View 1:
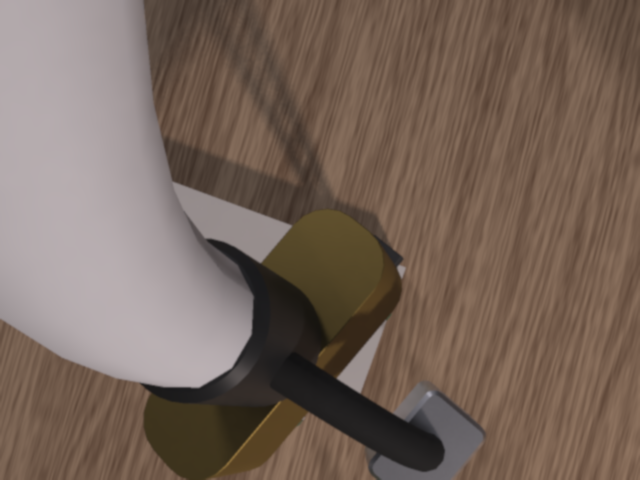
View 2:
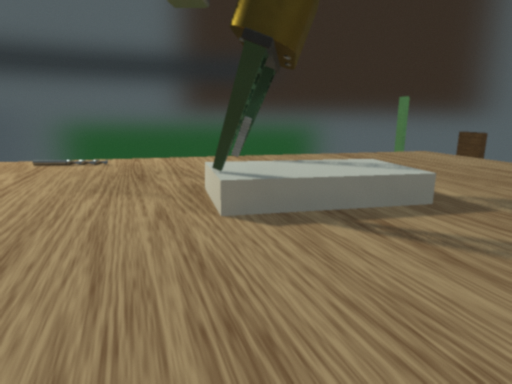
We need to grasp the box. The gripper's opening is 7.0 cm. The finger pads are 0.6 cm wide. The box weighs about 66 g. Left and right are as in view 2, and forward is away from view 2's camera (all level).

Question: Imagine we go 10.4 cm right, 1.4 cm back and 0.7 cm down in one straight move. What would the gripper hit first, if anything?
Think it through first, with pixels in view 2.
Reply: Path of the gripper's tip: (227, 161) to (366, 175)
Height above the table: 2.4 cm to 1.7 cm
After 1.5 cm, a finger hits the box at (243, 172).
Answer: The box
